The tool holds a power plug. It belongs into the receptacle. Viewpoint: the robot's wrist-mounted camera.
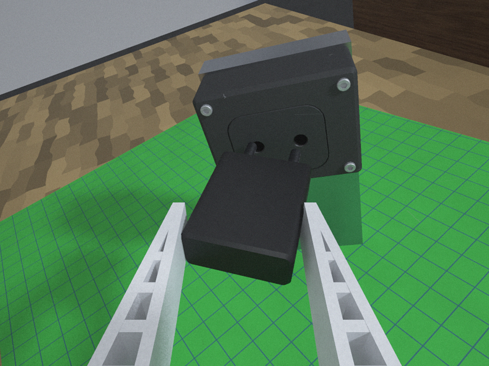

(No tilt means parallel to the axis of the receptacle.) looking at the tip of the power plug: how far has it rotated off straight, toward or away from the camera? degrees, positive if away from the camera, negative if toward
-2.2°

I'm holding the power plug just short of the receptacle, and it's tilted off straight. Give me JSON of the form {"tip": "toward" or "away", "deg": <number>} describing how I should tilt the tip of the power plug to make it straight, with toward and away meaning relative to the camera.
{"tip": "away", "deg": 2.2}

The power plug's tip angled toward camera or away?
toward

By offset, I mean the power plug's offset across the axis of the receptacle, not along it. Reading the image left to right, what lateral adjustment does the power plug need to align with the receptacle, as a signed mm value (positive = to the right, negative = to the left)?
+2 mm

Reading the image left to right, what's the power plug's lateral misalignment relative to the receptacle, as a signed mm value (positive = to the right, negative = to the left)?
-2 mm

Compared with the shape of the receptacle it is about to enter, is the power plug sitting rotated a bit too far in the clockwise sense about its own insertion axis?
Yes

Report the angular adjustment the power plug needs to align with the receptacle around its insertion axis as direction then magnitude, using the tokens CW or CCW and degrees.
CCW 14.2

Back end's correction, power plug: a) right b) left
a

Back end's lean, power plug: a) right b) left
b
